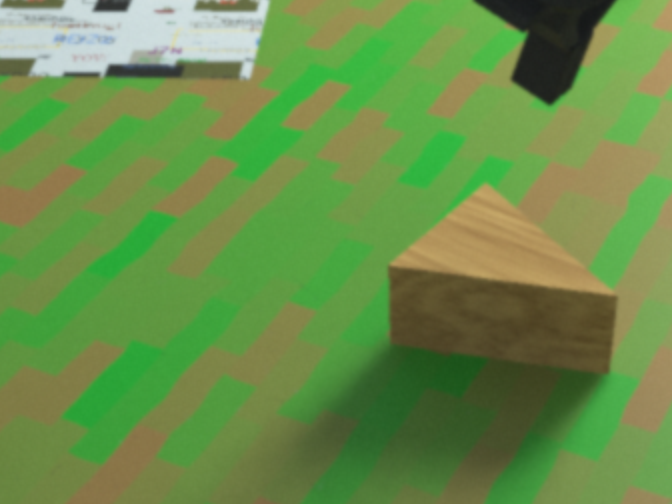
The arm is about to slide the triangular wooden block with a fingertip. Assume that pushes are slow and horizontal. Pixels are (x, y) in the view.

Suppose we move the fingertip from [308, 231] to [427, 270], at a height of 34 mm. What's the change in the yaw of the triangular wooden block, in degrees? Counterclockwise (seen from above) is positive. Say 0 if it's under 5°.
17
